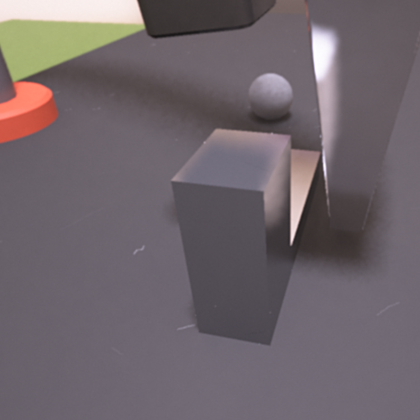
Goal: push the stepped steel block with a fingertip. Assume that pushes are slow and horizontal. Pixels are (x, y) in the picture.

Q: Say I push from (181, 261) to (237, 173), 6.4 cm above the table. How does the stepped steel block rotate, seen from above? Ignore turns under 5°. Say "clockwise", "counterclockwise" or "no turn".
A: no turn
